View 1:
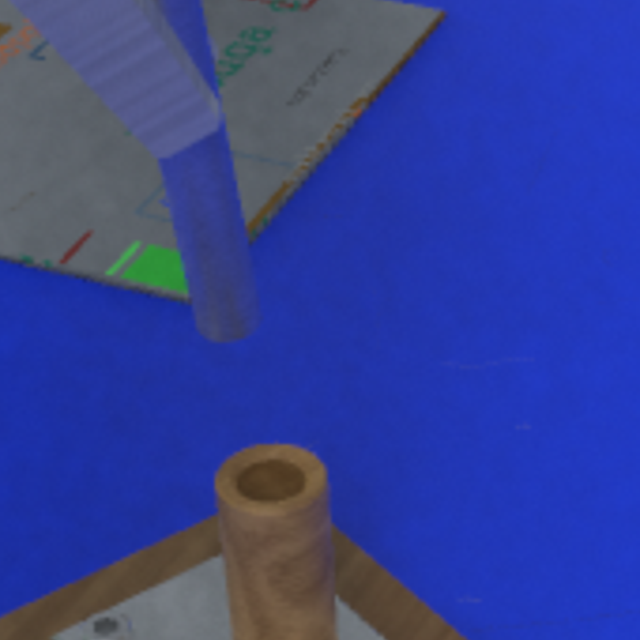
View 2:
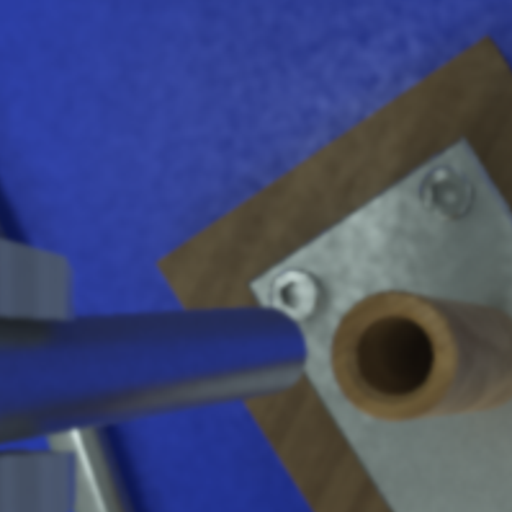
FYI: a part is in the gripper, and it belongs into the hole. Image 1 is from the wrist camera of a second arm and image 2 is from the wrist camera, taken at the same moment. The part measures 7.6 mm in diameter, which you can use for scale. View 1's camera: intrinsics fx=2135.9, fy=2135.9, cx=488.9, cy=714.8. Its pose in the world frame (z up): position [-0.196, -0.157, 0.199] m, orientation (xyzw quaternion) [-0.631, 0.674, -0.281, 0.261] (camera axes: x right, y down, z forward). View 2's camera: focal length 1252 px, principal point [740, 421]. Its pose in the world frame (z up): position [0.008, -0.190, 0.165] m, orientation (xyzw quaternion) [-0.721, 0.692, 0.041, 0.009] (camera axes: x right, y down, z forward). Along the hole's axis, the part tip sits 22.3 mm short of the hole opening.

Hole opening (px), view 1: [271, 475]
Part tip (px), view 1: [229, 320]
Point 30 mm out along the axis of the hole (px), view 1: [252, 261]
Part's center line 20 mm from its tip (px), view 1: [197, 171]
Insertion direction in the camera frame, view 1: [0.00, 0.71, 0.71]
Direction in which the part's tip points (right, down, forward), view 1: [0.07, 0.64, 0.76]
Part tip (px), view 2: [265, 350]
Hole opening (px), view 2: [392, 355]
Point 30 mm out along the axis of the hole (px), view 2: [261, 352]
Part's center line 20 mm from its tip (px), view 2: [115, 368]
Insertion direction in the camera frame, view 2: [0.07, -0.04, 1.00]
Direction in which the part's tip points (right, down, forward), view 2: [0.16, -0.12, 0.98]
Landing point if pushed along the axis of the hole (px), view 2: [362, 353]
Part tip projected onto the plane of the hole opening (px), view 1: [244, 476]
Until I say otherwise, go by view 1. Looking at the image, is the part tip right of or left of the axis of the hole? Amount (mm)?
3 mm left
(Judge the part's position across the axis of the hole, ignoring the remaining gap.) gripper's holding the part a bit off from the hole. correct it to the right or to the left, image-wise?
to the right
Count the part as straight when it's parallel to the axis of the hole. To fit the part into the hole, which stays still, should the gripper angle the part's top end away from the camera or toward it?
Angle the top end 4 degrees away from the camera.
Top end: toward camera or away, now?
toward
